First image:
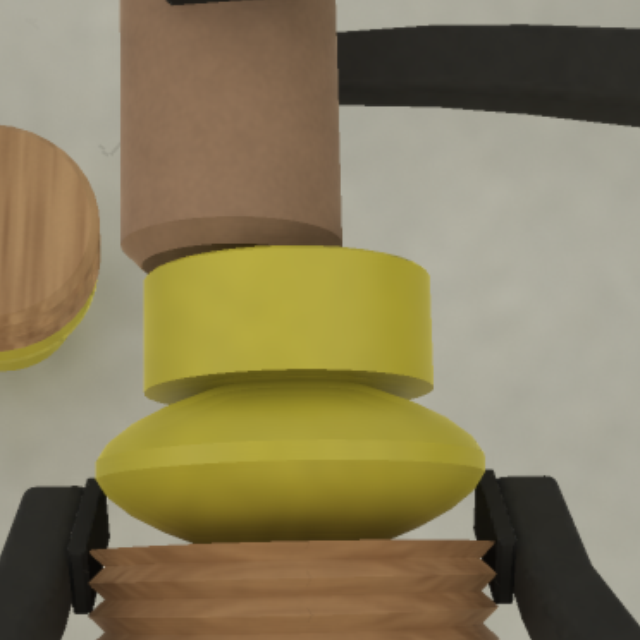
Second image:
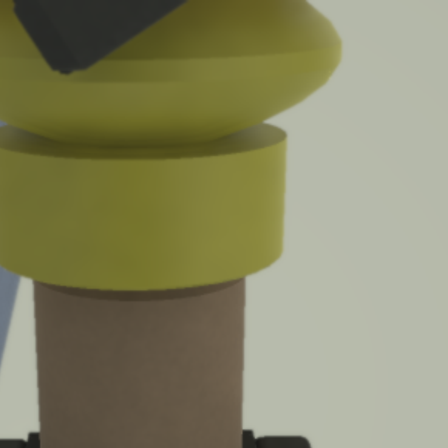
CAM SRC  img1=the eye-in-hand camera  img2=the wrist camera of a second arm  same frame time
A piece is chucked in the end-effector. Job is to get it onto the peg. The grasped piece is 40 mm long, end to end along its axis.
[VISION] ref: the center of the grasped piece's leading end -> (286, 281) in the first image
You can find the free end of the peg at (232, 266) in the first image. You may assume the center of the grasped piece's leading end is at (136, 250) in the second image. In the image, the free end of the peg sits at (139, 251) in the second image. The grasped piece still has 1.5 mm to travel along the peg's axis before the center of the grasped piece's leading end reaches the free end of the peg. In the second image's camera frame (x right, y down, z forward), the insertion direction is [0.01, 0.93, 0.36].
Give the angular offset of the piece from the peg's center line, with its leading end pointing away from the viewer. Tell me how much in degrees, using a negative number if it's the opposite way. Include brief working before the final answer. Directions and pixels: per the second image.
Leading end at (136, 250)
10 mm back along its center line: (135, 146)
If it were straight, that would be at (135, 146)
The difference has a component of 0.0 px toward the viewer
At about 1.78 px/mm, that's 0.0 / 1.78 = 0.0 mm
Its tail end leans asin(0.0 / 10) = 0° that way
Answer: 0
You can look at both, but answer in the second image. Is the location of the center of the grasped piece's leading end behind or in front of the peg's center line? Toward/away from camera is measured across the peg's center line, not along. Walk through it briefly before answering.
The second image: leading end at (136, 250), peg at (139, 251)
The first image: leading end at (286, 281), peg at (232, 266)
Let g be the gap along the axis, d the offset away from the second image's camera, and s the offset to the right in the second image
s ≈ -0.2 mm
In the second image it looks 0.1 mm out along the axis: 0.97 g + 0.25 d = 0.1
In the first image it looks 5.4 mm across the axis (right is positive): -1.0 d - 0.02 s = 5.4
Solving: g = 1.5 mm, d = -5.4 mm
Answer: in front
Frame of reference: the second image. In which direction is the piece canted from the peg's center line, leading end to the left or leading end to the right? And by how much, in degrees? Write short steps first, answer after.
Leading end at (136, 250)
10 mm back along its center line: (135, 146)
If it were straight, that would be at (135, 146)
The difference has a component of 0.0 px to the right
At about 10.64 px/mm, that's 0.0 / 10.64 = 0.0 mm
Its tail end leans asin(0.0 / 10) = 0° that way
Answer: 0 degrees
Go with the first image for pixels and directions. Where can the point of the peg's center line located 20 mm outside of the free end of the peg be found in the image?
(235, 468)
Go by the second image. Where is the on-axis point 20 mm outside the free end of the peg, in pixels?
(137, 47)
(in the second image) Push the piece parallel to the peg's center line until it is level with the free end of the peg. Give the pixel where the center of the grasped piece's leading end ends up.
(137, 264)
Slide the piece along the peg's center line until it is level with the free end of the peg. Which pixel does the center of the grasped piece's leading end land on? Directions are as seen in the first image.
(286, 266)
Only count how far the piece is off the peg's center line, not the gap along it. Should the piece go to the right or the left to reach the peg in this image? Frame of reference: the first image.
The left
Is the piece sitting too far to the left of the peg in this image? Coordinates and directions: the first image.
No
